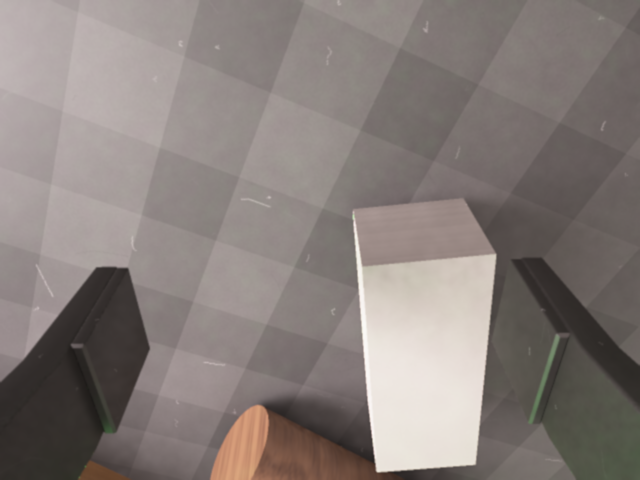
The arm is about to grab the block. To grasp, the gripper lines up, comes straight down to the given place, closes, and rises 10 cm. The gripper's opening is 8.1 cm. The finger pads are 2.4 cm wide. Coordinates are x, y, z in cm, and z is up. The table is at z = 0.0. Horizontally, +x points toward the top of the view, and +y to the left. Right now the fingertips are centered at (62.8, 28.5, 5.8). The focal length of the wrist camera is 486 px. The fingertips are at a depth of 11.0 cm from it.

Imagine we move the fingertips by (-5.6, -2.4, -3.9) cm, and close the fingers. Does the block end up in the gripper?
Yes.

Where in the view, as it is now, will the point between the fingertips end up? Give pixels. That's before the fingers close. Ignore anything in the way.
(386, 357)
